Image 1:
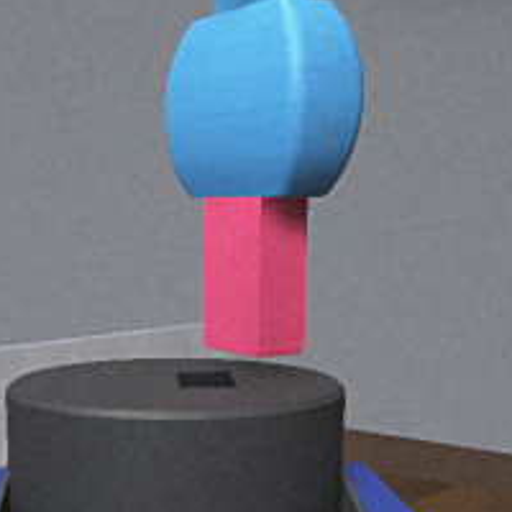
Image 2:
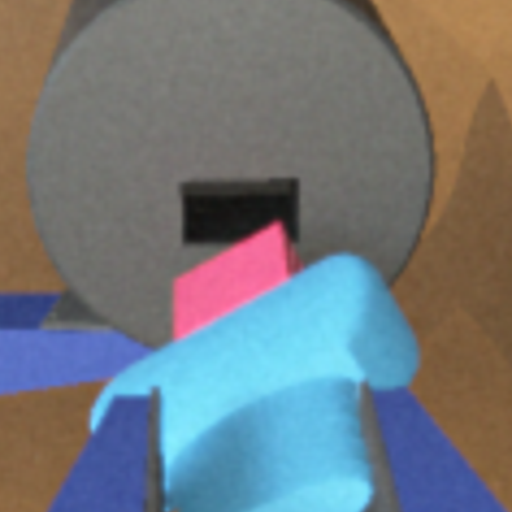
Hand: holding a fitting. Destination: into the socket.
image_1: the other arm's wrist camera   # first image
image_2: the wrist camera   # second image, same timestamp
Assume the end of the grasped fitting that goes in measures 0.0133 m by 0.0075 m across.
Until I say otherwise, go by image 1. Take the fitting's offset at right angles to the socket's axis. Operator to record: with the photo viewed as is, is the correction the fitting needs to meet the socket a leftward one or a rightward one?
Leftward
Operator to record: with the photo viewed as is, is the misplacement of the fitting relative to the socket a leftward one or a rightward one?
Rightward
